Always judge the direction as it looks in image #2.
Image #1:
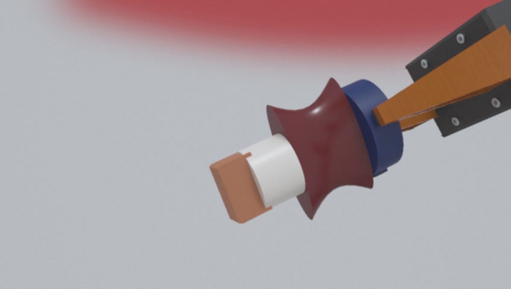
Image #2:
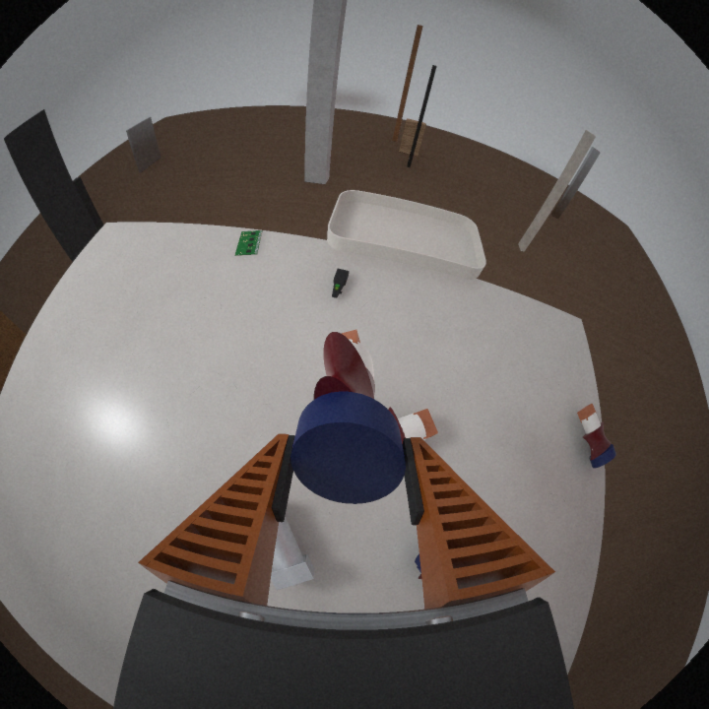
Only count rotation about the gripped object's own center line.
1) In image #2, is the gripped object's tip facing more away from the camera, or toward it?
away
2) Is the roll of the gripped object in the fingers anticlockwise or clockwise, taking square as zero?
anticlockwise
